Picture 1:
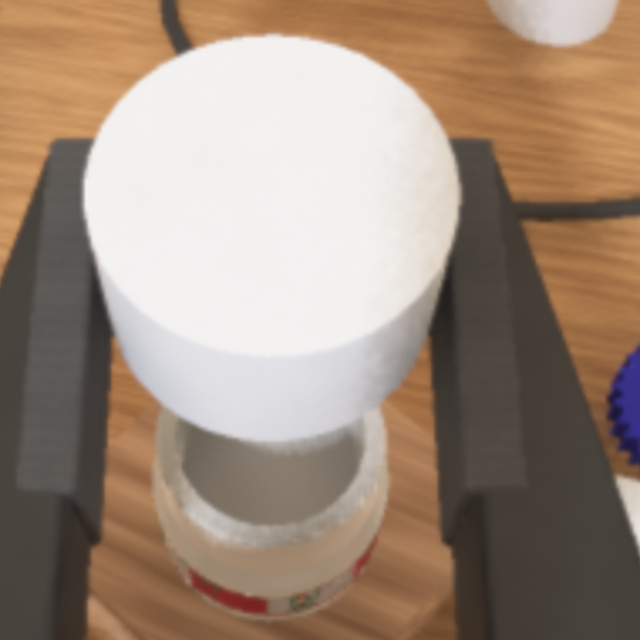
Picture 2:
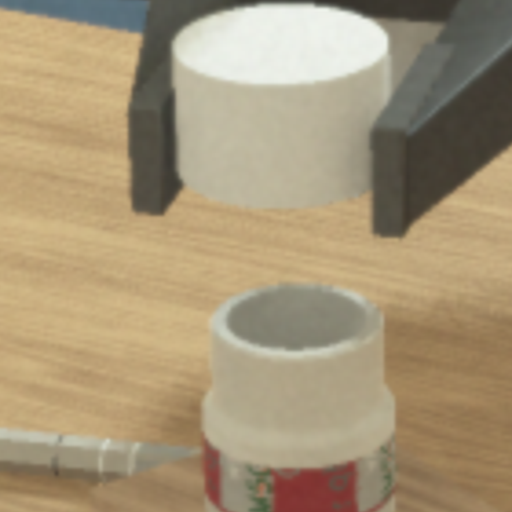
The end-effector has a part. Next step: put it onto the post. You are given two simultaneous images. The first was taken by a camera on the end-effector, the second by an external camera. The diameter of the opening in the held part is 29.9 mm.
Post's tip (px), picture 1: (270, 435)
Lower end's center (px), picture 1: (270, 290)
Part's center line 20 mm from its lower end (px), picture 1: (271, 191)
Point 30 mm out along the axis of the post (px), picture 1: (270, 333)
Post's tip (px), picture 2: (296, 318)
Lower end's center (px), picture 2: (284, 167)
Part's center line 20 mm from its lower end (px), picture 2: (281, 51)
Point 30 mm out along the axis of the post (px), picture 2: (292, 152)
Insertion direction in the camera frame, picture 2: [0.01, 0.88, 0.48]
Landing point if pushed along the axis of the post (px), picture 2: (288, 332)
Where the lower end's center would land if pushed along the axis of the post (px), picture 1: (270, 396)

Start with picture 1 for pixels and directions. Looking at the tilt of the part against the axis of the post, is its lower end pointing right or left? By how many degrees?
0°

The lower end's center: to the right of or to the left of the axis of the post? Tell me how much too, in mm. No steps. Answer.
0.0 mm

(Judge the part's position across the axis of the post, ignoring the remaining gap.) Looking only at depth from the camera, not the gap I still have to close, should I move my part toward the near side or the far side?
Toward the near side.

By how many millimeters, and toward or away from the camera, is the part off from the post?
5.3 mm away from the camera.

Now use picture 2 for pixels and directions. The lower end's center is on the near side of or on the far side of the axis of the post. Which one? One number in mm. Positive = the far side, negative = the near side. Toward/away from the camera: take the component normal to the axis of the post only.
-5.1

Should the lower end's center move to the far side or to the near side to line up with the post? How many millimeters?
Far side, 5.1 mm
